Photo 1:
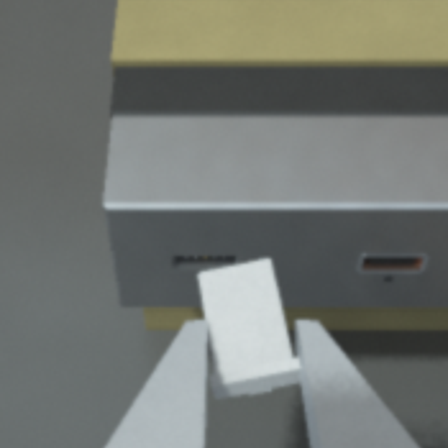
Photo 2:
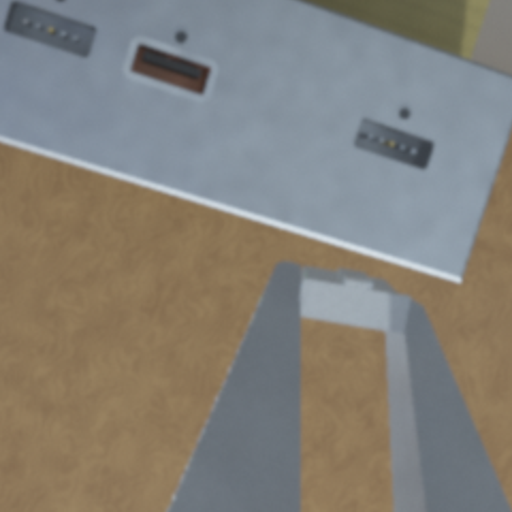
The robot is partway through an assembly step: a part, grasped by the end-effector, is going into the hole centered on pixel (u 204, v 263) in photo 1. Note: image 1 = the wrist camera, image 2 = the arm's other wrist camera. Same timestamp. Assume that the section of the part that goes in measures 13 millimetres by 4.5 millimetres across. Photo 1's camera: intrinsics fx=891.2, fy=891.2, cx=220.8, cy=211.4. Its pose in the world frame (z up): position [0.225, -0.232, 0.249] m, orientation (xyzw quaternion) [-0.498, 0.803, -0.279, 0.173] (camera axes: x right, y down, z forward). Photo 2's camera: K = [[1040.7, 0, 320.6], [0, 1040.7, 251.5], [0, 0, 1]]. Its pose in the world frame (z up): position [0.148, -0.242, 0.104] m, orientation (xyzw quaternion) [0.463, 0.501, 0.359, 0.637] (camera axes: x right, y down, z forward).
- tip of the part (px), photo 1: (235, 271)
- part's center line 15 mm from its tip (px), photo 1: (250, 345)
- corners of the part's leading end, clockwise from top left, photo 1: (197, 272), (270, 257), (272, 271), (201, 285)
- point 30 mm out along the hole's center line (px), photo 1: (203, 393)
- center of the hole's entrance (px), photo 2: (394, 144)
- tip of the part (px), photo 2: (341, 286)
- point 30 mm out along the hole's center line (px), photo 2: (449, 151)
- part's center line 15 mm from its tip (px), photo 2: (349, 299)
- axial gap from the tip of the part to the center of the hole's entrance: 19 mm
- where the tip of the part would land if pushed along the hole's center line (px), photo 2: (318, 268)
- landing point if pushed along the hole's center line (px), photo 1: (234, 190)
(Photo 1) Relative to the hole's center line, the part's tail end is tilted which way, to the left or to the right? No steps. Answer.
right
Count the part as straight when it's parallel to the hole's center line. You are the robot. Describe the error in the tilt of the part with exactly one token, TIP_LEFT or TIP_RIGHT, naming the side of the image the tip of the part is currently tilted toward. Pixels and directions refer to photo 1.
TIP_LEFT
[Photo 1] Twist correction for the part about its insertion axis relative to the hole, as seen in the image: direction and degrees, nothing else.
clockwise 8°
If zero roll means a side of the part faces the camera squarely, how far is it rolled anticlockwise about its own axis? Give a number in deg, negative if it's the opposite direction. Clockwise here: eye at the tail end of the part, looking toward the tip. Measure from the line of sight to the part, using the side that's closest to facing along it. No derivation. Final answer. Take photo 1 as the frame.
1
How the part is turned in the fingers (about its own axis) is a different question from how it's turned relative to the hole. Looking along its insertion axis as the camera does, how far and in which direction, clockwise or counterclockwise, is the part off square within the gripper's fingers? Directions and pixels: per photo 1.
It's 8° counterclockwise off square in the fingers.
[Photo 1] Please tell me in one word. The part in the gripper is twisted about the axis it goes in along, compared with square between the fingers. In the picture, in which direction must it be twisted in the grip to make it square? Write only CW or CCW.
CW
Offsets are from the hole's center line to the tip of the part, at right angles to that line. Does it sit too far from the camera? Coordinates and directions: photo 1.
No.
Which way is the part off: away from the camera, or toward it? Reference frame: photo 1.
toward
